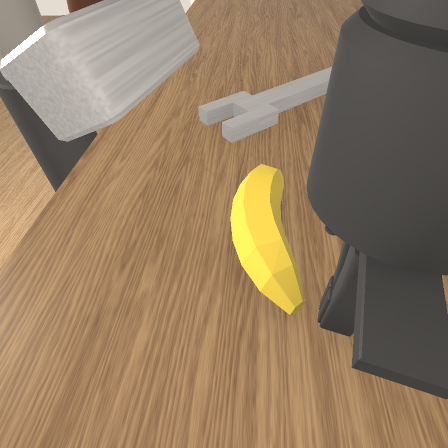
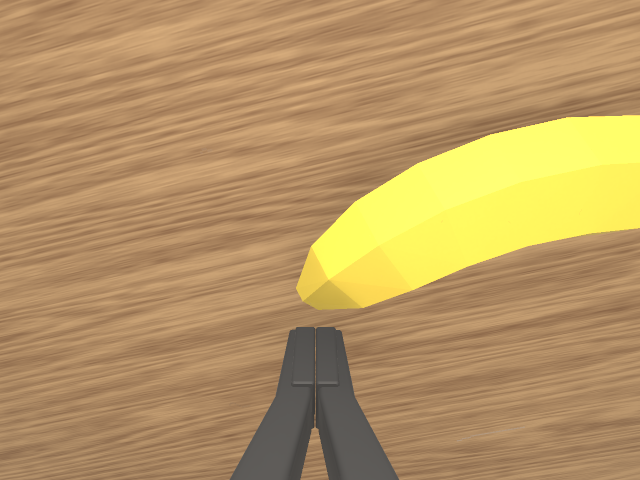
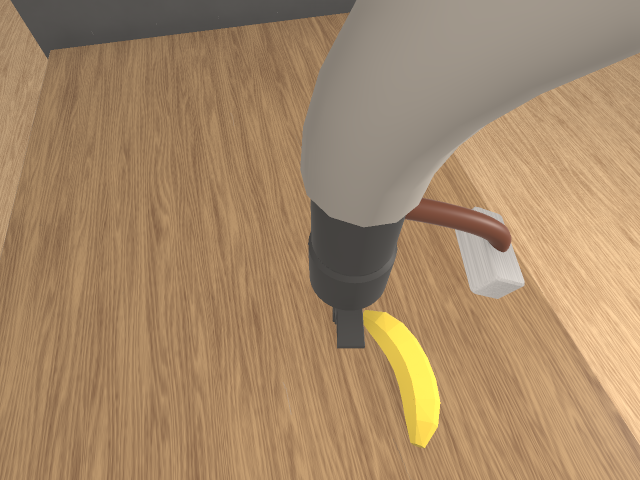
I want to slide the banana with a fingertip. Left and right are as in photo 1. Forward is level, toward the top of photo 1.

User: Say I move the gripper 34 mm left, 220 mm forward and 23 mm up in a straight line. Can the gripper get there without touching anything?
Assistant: No
